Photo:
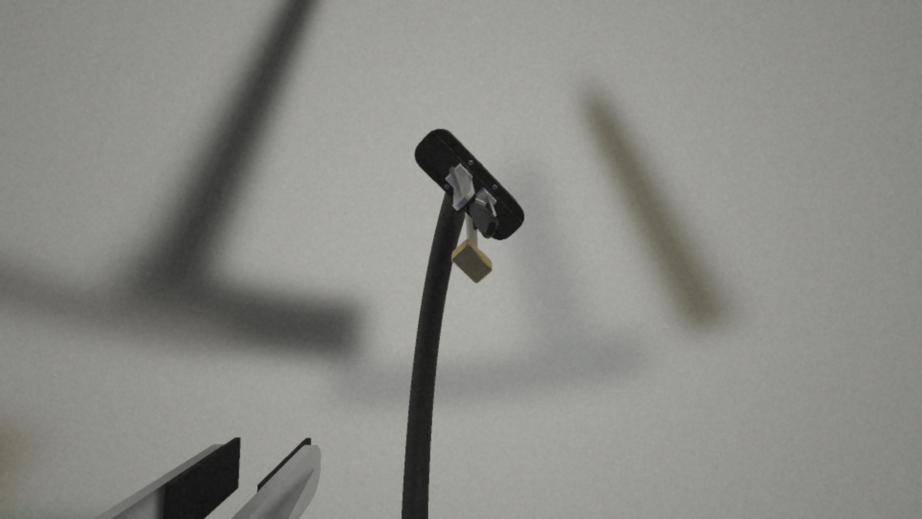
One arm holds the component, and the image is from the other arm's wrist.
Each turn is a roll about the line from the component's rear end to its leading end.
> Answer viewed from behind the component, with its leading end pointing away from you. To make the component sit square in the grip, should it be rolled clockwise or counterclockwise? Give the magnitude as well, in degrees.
24° counterclockwise
